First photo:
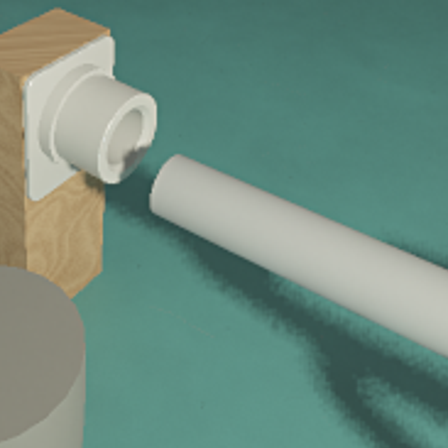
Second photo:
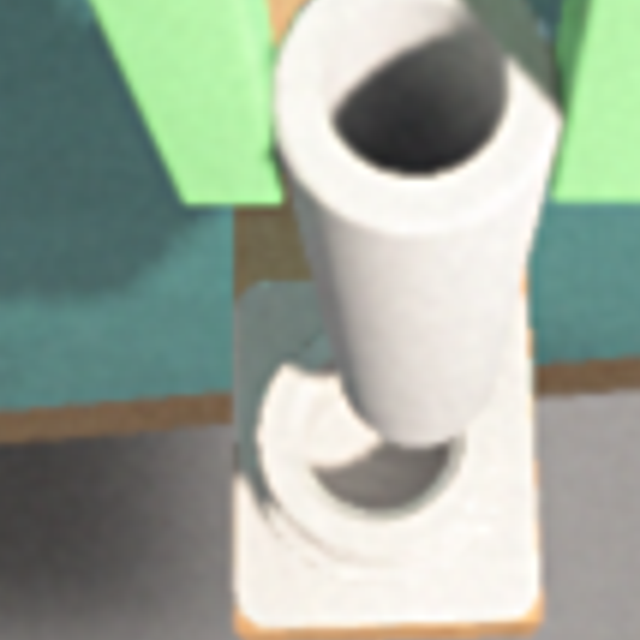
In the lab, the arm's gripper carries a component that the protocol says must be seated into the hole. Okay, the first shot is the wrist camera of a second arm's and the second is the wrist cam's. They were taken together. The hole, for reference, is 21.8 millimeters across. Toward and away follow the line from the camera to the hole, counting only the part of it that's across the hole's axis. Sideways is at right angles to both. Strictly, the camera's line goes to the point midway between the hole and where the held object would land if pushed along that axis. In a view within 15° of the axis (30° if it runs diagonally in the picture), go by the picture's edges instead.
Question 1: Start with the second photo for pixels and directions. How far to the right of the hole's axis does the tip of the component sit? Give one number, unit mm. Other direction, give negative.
6
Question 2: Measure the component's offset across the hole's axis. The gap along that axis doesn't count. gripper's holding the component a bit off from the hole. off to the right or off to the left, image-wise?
to the right
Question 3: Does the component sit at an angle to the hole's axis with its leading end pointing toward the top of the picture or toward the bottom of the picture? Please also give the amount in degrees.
3 degrees up
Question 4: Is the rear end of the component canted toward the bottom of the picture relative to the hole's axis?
yes
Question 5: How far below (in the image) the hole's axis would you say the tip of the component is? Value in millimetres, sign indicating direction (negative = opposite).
-5
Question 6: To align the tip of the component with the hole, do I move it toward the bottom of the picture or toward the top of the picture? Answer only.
down
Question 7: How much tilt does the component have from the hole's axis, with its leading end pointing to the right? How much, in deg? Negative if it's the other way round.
0
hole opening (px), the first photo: (129, 139)
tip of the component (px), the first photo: (169, 184)
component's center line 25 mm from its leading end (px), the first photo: (233, 214)
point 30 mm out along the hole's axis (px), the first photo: (200, 174)
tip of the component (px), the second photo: (417, 365)
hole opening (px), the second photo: (377, 433)
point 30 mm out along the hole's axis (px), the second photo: (372, 390)
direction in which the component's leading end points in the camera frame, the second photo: [0.00, 0.21, 0.98]
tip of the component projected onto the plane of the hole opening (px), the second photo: (417, 398)
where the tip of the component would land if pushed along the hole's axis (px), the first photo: (118, 158)
